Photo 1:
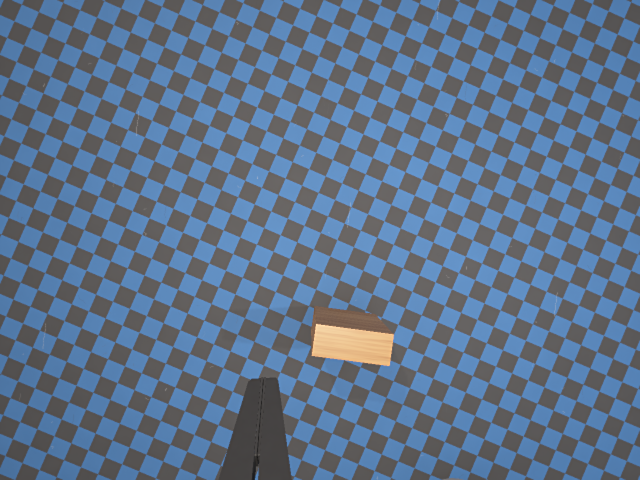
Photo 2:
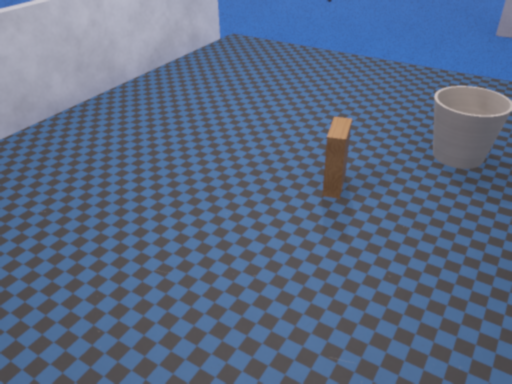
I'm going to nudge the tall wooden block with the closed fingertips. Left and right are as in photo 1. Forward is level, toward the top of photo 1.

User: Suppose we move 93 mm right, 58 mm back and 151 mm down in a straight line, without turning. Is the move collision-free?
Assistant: Yes
